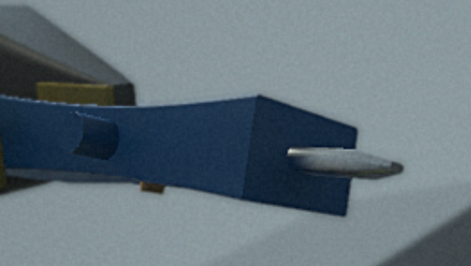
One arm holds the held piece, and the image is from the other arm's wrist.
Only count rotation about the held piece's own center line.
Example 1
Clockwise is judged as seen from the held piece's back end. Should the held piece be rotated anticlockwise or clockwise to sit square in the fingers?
Clockwise
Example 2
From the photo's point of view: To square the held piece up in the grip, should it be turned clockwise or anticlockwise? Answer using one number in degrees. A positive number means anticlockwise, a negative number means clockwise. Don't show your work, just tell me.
19
